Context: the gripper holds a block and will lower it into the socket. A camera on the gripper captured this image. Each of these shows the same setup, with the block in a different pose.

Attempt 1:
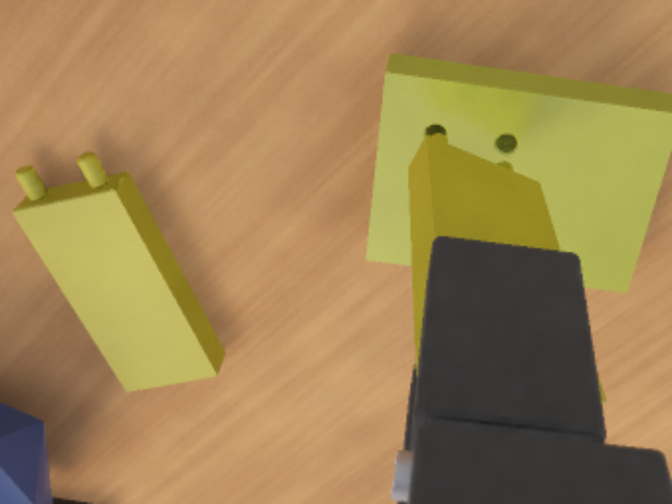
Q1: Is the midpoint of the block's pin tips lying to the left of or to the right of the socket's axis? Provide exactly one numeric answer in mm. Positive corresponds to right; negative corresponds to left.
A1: 0.1

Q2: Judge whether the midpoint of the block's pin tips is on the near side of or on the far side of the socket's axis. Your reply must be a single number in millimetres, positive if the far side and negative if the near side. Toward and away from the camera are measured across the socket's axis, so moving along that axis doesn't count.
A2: 0.0

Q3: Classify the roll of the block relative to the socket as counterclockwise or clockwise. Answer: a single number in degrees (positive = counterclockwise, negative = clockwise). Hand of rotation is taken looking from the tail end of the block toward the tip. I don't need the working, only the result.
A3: -20
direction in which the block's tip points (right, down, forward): [-0.11, -0.48, 0.87]

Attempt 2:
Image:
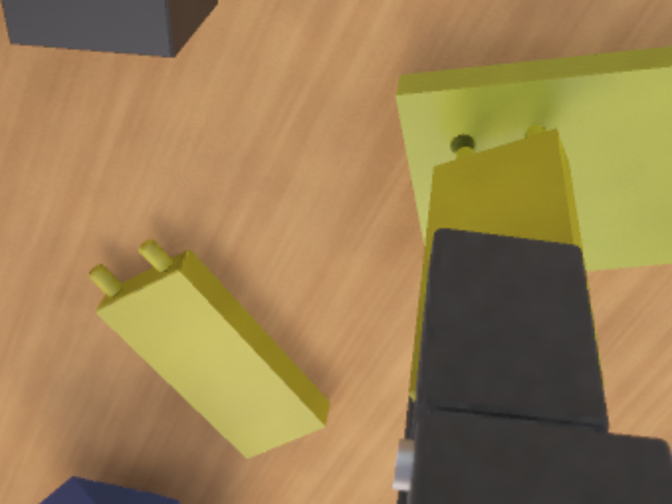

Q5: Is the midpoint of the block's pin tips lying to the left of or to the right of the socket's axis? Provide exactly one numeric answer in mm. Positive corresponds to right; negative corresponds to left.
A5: 0.1

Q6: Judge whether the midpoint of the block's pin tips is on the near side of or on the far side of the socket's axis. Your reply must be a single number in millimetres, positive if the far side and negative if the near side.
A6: 0.1

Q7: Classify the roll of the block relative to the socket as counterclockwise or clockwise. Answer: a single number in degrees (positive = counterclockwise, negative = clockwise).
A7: 13
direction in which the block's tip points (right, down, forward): [0.00, -0.50, 0.87]

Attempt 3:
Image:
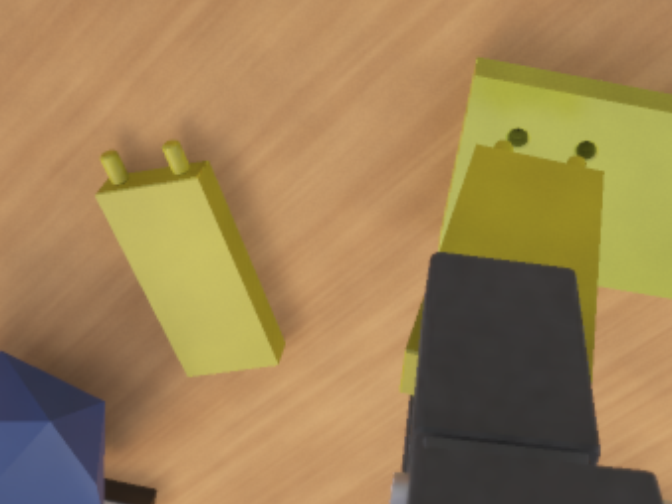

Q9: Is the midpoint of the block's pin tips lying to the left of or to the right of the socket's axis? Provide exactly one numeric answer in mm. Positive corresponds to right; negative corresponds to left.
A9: -3.2

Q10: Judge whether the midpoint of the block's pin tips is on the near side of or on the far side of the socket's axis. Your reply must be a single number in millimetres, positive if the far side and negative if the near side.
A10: -4.2

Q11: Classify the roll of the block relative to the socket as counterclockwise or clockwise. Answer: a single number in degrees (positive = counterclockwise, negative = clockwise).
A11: 2
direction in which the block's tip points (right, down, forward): [0.15, -0.47, 0.87]

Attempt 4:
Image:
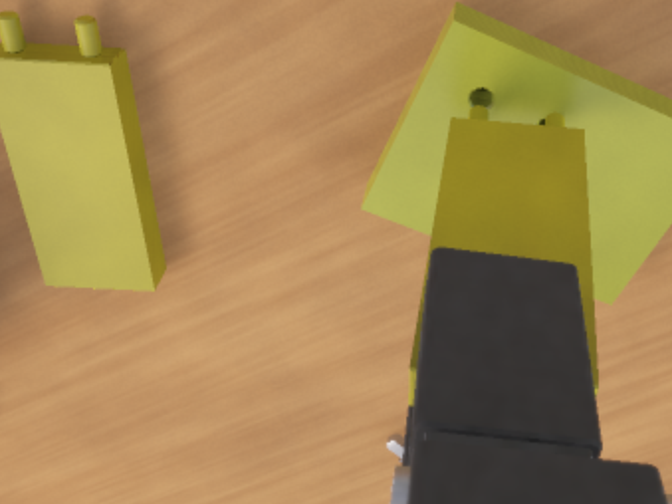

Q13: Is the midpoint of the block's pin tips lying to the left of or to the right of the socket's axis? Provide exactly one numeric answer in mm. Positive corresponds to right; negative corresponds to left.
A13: 0.3

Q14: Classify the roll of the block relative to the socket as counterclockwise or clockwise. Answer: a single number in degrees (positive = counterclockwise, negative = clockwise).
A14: 22
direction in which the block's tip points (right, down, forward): [0.06, -0.60, 0.80]

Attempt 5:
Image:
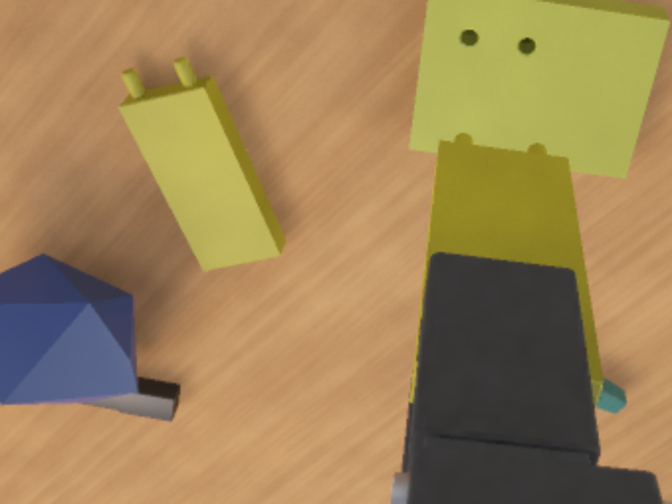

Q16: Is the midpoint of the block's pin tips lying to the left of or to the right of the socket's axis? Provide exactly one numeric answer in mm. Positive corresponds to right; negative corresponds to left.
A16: -0.1

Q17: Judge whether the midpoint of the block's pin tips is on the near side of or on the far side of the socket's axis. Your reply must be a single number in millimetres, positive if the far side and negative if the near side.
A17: -0.1

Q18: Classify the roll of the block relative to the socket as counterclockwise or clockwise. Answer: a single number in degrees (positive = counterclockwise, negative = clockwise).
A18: 0
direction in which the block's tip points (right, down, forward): [0.00, -0.50, 0.87]

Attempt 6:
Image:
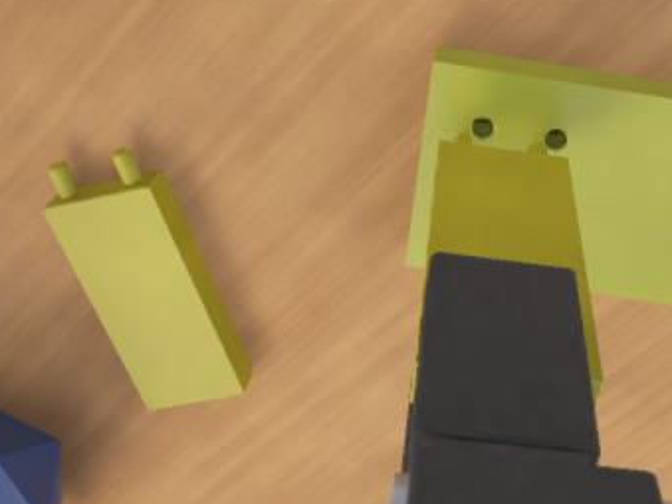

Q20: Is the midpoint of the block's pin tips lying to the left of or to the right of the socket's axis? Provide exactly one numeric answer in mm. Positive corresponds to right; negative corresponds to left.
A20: -4.6

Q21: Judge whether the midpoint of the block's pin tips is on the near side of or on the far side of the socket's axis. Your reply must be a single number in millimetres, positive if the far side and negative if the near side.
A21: 2.2

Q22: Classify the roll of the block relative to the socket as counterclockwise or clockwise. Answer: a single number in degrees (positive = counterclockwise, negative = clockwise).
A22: 0
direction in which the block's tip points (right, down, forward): [0.00, -0.50, 0.87]

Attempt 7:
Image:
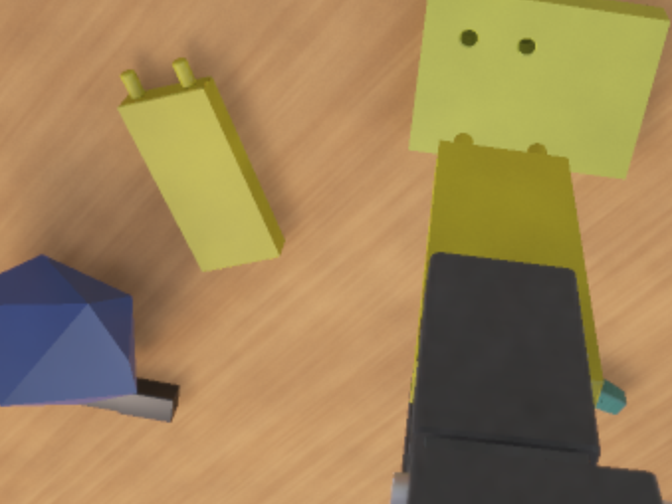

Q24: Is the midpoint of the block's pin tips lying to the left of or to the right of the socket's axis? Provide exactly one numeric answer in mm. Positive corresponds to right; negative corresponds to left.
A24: 0.0

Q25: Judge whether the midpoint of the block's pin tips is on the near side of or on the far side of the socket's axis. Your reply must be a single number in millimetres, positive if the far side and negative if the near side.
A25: 0.0

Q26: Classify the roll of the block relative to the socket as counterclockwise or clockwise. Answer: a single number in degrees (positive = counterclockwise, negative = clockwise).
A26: 0
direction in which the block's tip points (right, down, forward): [0.00, -0.50, 0.87]

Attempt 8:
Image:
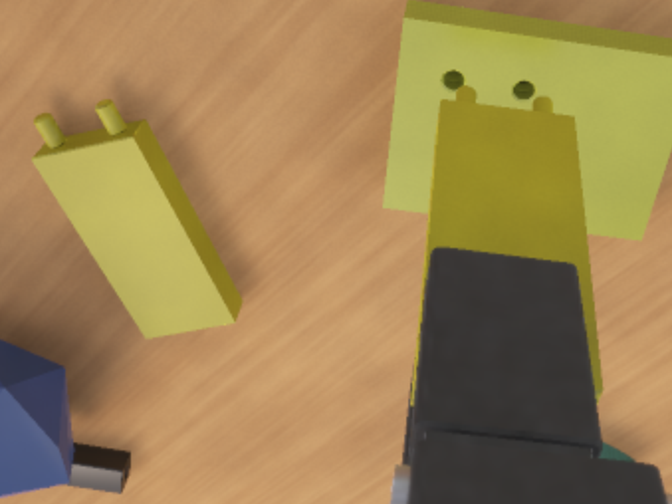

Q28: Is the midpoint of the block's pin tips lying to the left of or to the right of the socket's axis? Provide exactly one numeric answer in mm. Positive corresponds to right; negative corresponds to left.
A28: 3.7

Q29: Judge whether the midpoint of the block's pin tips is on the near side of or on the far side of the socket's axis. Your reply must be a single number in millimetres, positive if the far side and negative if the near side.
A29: -5.3

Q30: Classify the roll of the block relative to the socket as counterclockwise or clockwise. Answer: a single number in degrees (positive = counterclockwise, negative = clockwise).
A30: 0
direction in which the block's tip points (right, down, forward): [0.01, -0.66, 0.75]
